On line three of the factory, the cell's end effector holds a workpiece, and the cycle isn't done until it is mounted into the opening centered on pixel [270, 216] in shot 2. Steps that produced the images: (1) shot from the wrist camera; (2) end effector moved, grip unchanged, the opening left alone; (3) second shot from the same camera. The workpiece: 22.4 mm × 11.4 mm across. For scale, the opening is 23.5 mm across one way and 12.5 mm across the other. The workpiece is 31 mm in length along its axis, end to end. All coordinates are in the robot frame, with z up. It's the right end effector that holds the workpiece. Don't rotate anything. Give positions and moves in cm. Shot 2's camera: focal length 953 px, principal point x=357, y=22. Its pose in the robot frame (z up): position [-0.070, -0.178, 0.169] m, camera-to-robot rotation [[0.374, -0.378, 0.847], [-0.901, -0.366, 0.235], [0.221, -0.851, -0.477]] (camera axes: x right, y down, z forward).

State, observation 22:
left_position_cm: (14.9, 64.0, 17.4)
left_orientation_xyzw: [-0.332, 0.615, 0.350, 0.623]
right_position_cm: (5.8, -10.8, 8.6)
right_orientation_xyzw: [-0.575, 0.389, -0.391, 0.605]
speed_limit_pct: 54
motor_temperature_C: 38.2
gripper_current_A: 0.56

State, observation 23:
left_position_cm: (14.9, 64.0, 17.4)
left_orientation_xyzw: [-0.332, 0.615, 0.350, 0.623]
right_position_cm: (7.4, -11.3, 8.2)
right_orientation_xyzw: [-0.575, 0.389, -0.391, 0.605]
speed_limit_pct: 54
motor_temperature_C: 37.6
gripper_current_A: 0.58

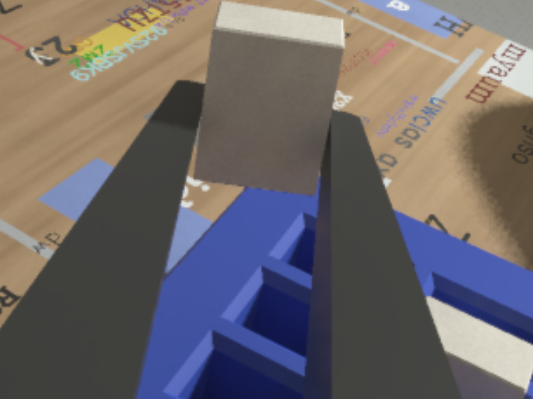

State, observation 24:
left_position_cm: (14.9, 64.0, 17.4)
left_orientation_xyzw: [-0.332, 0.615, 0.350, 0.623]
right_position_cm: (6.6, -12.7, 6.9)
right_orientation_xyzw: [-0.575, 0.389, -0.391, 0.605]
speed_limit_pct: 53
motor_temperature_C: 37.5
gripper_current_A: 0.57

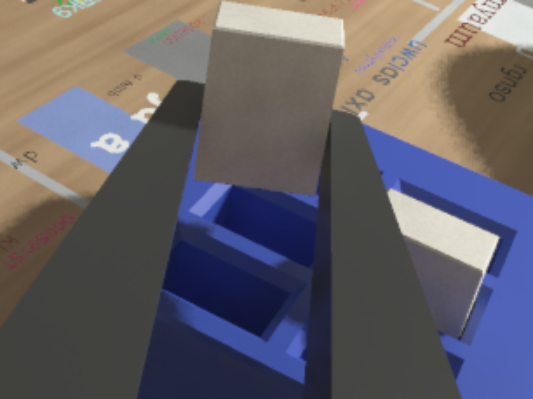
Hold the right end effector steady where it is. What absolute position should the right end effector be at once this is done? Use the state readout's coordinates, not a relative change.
(6.6, -12.7, 6.9)
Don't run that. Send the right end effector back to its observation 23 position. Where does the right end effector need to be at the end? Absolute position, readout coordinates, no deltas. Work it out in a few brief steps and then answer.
Now at (6.6, -12.7, 6.9)
Move by (0.8, 1.4, 1.3)
x: 6.6 + 0.8 = 7.4
y: -12.7 + 1.4 = -11.3
z: 6.9 + 1.3 = 8.2
=> (7.4, -11.3, 8.2)
